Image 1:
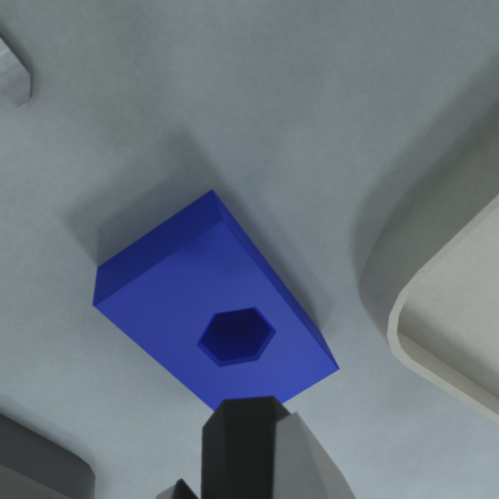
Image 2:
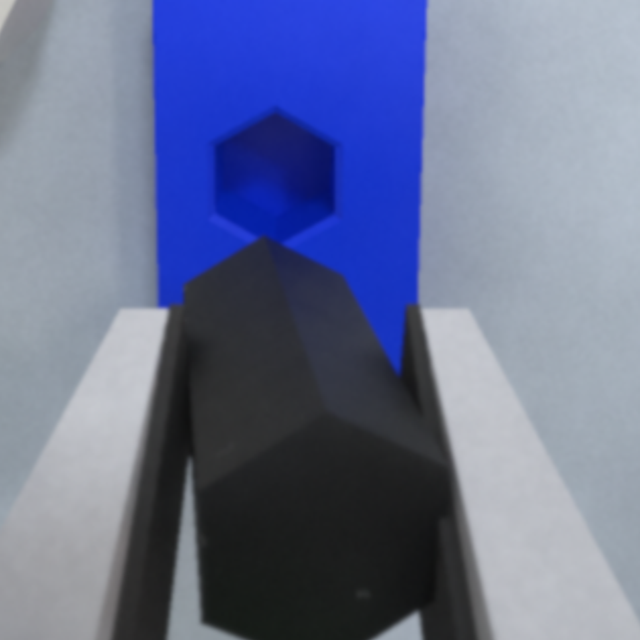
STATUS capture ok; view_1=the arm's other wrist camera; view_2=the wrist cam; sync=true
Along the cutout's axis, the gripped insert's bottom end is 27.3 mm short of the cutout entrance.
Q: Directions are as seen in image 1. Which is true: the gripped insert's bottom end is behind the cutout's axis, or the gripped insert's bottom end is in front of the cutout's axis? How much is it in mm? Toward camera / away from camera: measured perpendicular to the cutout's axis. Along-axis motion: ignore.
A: In front, 5.3 mm
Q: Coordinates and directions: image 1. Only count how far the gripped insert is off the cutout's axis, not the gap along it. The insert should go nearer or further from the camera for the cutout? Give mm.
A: Further, 5.3 mm.
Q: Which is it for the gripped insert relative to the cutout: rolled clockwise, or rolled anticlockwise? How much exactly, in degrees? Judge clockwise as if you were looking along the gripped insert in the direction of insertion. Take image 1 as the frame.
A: 0°
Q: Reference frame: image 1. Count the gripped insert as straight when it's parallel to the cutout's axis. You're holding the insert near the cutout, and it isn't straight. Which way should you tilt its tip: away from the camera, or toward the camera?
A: away
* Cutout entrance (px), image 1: [236, 338]
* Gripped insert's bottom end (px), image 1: [250, 424]
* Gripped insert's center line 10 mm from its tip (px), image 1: [254, 481]
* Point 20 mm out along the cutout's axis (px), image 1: [256, 407]
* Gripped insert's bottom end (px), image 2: [264, 322]
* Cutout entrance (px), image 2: [274, 182]
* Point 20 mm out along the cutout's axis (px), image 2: [270, 235]
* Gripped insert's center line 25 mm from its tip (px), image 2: [313, 500]
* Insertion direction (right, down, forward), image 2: [0.00, -0.16, 0.99]
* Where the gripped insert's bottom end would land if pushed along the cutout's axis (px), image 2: [272, 227]
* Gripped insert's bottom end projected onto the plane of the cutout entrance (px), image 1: [224, 322]
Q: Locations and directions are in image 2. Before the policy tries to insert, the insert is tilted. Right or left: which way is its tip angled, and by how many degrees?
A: Left, 9 degrees
